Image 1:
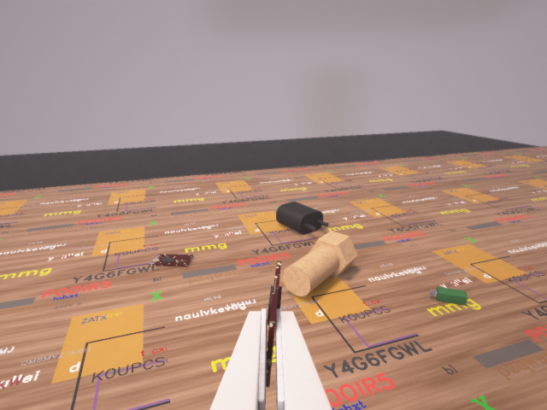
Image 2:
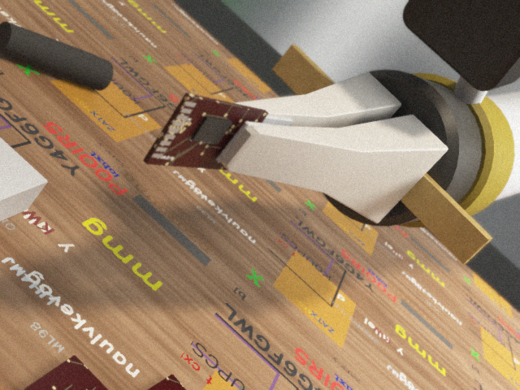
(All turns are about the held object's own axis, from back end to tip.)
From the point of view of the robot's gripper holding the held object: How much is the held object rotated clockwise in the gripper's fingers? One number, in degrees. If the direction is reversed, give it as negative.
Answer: 4

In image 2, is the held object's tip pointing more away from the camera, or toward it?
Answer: toward

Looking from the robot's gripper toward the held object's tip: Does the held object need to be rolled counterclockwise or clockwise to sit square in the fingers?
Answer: counterclockwise
